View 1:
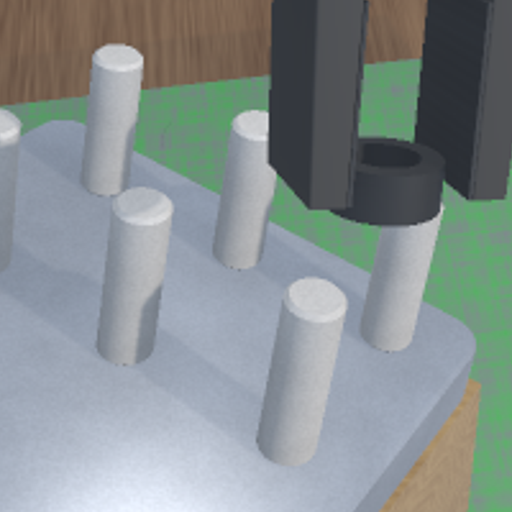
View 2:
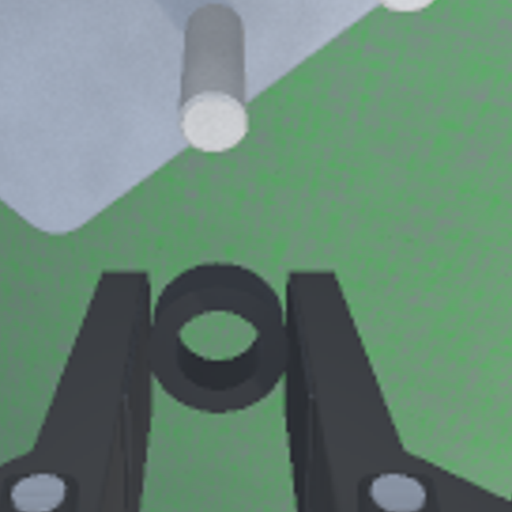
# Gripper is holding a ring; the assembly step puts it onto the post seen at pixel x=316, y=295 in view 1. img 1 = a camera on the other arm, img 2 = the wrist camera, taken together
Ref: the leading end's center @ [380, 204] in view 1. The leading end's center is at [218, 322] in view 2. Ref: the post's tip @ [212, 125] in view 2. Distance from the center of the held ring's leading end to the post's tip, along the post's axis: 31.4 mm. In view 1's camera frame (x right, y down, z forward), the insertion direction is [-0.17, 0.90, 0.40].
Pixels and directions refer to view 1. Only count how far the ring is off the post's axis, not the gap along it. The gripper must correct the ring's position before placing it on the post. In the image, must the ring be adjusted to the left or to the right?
To the left
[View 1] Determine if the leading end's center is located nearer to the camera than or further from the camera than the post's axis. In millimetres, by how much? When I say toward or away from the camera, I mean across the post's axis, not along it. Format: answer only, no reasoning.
12.9 mm nearer
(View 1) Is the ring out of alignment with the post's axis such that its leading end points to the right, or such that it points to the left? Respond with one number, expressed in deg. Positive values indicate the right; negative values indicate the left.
7
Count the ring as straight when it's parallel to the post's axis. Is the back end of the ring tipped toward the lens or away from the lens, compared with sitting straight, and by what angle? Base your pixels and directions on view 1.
Away from the lens, 15°
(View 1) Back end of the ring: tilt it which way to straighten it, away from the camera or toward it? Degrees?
Toward the camera, 15°
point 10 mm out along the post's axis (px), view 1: [325, 251]
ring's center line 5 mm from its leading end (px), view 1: [382, 175]
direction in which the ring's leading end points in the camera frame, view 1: [-0.08, 0.99, 0.15]
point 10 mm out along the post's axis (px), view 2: [211, 158]
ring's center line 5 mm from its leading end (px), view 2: [218, 339]
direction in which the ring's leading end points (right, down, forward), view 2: [0.00, -0.27, 0.96]
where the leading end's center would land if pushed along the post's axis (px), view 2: [219, 197]
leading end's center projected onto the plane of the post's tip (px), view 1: [347, 352]
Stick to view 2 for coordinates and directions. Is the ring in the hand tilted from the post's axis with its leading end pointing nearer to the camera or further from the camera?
further
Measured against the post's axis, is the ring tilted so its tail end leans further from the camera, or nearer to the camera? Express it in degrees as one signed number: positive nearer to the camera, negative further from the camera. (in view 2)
16
